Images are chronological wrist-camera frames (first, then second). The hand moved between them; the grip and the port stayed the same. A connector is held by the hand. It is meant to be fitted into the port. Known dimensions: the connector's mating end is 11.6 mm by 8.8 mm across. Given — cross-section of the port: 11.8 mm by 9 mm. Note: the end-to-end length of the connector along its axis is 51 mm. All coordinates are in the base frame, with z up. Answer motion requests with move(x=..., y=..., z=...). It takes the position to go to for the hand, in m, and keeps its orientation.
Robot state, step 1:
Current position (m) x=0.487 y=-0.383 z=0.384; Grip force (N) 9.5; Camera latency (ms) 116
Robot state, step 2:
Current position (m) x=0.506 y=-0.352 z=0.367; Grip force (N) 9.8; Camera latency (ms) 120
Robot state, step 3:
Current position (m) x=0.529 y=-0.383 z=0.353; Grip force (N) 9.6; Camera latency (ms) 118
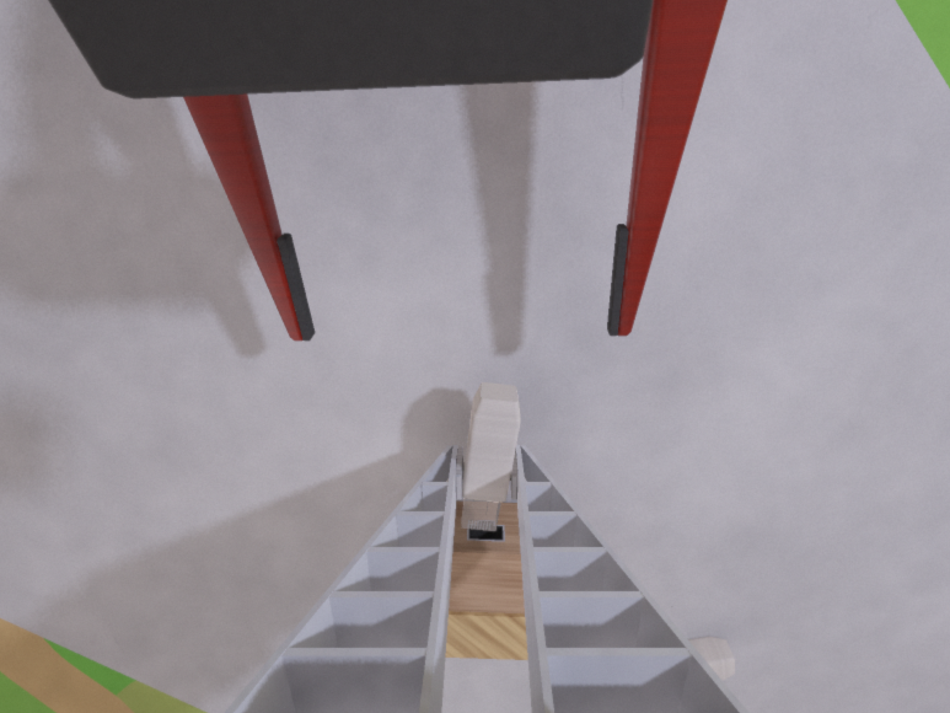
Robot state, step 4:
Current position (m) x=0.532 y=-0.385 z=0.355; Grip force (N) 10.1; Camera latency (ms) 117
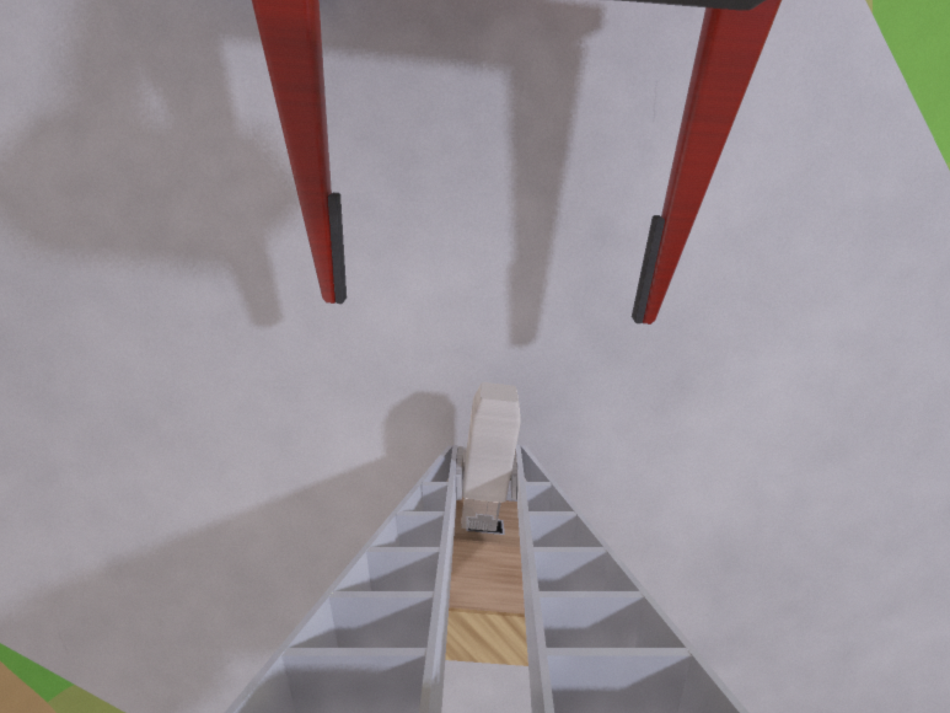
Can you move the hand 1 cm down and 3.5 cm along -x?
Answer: move(x=0.497, y=-0.385, z=0.345)
